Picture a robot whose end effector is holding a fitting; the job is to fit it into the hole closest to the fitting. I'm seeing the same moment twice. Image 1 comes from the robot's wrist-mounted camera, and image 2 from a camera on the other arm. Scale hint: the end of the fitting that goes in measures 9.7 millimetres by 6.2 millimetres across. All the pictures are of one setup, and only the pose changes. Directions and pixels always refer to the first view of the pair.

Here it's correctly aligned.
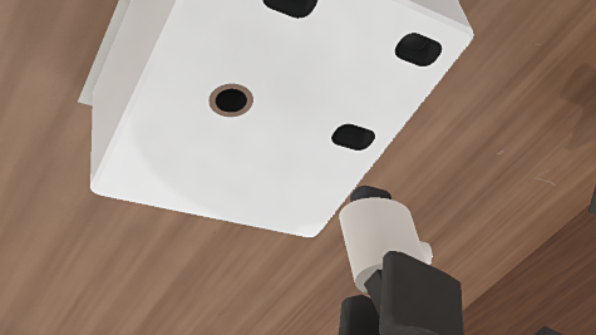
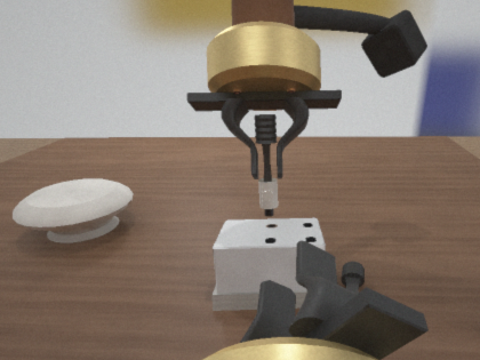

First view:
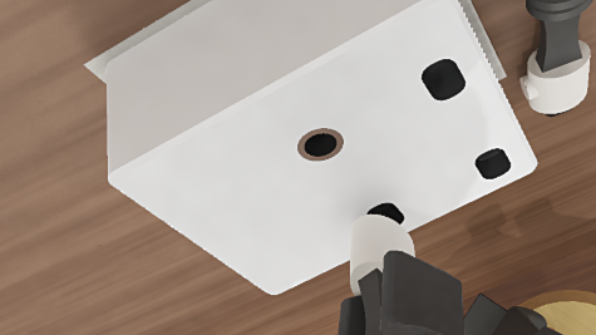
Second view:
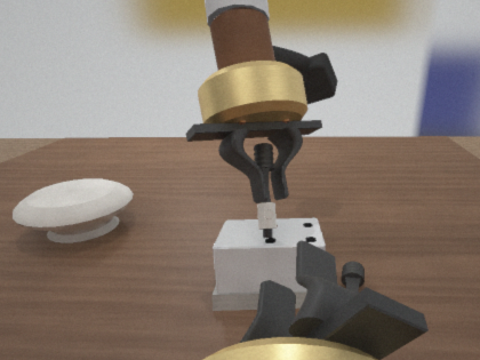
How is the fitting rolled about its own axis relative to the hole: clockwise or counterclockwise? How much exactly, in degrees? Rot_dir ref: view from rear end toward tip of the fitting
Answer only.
counterclockwise, 11.9°
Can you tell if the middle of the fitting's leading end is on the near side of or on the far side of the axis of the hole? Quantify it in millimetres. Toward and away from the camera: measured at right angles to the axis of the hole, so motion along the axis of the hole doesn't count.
0 mm
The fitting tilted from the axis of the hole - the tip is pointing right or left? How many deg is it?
right, 7.3°
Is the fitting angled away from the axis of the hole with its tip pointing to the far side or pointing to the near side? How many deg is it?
far side, 20.5°
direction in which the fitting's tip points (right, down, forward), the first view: [-0.04, -0.56, 0.82]

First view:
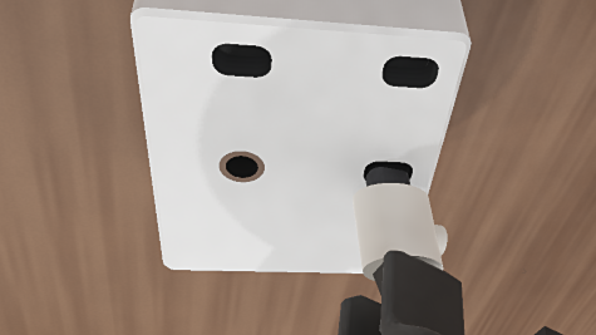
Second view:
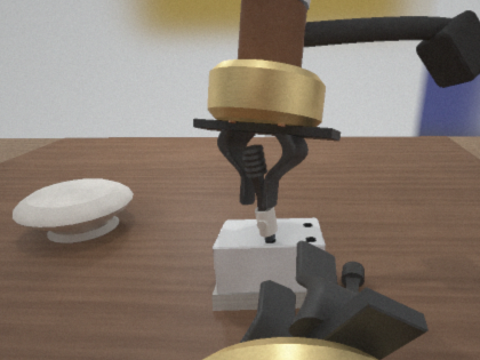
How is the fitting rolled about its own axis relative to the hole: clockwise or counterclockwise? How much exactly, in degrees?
clockwise, 16.1°
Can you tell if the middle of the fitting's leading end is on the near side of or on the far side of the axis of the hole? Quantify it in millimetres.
0 mm
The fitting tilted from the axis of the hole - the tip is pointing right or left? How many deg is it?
left, 2.9°
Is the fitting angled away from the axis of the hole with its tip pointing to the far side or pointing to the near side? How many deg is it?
near side, 8.8°
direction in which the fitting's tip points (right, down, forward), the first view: [-0.15, -0.85, 0.51]

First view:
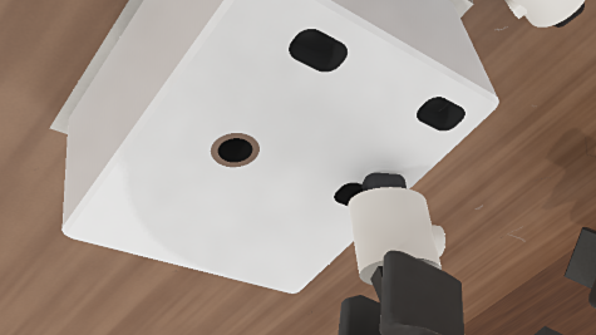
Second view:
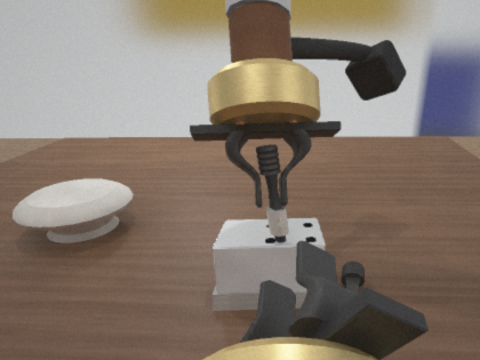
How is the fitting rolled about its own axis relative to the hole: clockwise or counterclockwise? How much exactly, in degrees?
counterclockwise, 23.0°
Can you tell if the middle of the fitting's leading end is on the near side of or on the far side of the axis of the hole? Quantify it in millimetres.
near side, 3 mm
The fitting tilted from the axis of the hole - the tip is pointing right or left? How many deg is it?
right, 4.5°
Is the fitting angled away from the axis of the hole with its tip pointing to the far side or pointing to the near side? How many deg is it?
near side, 4.5°
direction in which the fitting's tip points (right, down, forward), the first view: [-0.16, -0.83, 0.54]

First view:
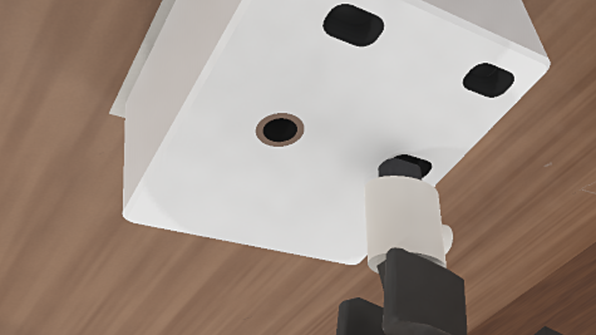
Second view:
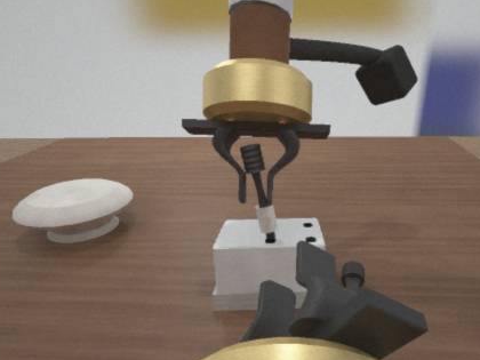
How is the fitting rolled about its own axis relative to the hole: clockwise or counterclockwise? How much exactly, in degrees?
0.0°
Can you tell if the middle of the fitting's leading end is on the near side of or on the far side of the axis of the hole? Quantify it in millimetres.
near side, 3 mm
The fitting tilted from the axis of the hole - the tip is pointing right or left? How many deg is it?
right, 8.3°
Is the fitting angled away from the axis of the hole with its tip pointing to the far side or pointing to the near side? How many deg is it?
near side, 6.4°
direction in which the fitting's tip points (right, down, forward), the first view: [-0.07, -0.88, 0.47]
